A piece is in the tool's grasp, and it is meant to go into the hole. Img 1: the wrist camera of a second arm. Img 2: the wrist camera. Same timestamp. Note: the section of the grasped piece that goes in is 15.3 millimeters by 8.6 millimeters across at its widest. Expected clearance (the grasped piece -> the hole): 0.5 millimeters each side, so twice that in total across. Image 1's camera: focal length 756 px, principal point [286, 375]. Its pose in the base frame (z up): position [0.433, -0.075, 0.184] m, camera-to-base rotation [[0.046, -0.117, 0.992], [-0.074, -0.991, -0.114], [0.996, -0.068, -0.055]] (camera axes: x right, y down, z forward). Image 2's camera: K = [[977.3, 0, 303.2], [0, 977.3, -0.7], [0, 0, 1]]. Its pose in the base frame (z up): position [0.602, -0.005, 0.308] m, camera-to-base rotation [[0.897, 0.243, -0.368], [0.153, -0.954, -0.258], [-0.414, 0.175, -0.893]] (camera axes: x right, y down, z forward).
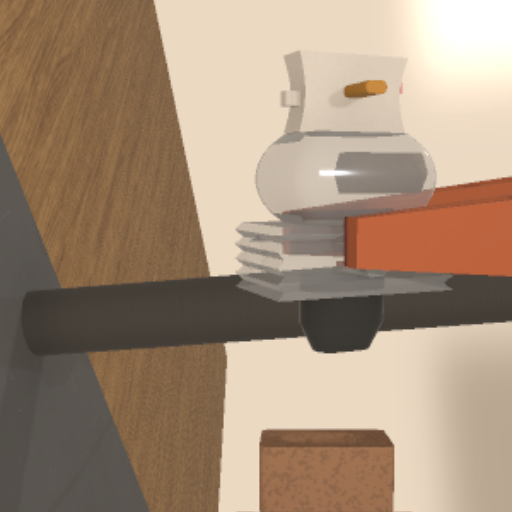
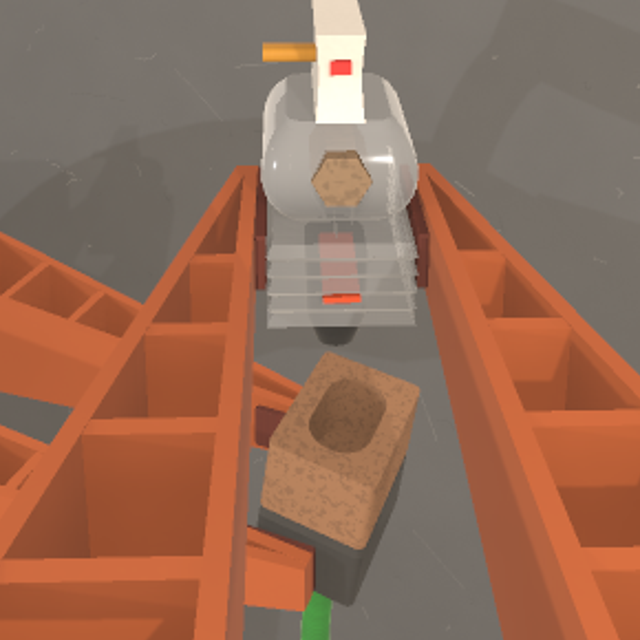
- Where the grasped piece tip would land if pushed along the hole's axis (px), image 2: [318, 414]
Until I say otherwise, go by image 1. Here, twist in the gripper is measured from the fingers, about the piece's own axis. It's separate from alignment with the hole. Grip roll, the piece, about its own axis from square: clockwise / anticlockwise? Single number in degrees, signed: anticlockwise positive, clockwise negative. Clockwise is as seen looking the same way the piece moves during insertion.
0
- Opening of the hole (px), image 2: [348, 413]
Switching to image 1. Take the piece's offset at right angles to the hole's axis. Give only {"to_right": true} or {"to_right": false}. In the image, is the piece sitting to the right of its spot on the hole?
{"to_right": true}
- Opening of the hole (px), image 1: [324, 437]
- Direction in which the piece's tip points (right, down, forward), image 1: [0.00, 0.97, 0.25]
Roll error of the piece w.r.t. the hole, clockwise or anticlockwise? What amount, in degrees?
24° anticlockwise
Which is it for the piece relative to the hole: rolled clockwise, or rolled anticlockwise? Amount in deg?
24° anticlockwise
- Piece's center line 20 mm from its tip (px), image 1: [343, 232]
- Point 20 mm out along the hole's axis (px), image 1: [325, 327]
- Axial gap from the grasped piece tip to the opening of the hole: 16.6 mm
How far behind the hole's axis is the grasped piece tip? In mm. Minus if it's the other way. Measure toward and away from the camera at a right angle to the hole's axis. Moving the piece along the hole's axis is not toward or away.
-3.7
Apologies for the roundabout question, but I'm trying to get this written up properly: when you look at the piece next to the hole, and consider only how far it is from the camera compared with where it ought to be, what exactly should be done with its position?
Move it farther from the camera
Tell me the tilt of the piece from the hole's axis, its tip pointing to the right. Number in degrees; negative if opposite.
0
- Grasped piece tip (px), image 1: [340, 348]
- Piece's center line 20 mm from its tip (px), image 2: [335, 200]
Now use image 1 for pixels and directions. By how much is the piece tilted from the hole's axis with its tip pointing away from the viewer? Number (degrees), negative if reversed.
8
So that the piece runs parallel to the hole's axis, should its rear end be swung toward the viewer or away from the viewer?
Away
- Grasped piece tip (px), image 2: [334, 323]
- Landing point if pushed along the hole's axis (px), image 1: [340, 441]
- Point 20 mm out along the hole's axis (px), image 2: [368, 304]
